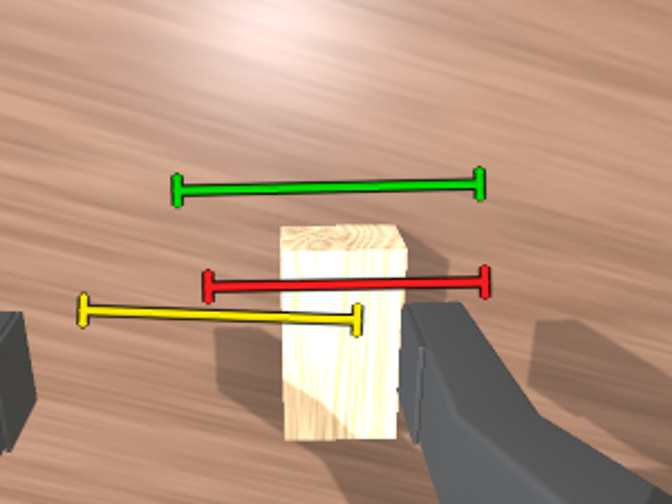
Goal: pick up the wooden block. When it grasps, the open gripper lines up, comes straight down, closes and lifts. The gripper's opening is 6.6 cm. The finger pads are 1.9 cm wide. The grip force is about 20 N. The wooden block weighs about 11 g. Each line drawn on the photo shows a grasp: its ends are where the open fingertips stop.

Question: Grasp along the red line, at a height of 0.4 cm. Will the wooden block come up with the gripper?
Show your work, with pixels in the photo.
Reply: Open fingertips: (208, 287) and (484, 282)
Way in: clear.
The fingers overlap it by 1.0 cm from their tips.
Width at the pads: 2.6 cm
Once gripped, the pads press on it head-on.
Weight: about 11 g
Center of mass: (338, 334), 1.2 cm horizontally from the middle of where it's gripped
The pads can hold that.
Answer: Yes.
